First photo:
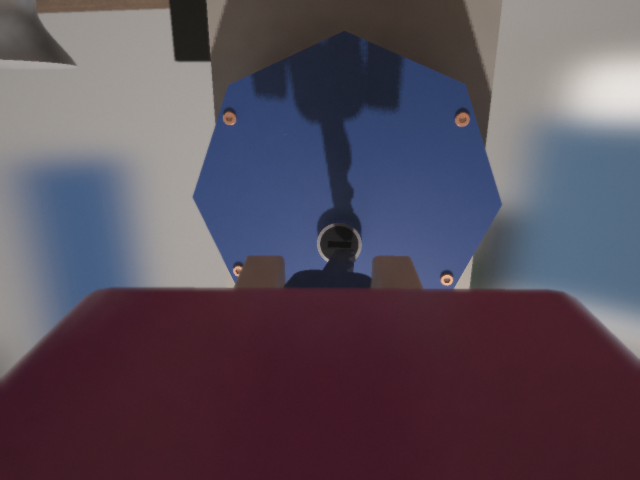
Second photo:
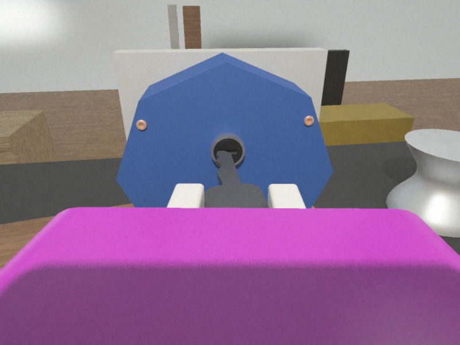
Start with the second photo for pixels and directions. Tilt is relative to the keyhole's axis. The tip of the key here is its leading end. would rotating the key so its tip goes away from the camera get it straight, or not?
yes
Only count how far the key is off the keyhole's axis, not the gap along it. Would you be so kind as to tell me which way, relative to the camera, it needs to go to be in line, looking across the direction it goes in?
Away from the camera
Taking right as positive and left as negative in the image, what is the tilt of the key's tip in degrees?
-5°
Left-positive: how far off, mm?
3.6 mm
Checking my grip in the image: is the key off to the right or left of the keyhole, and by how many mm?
Left, 3.6 mm
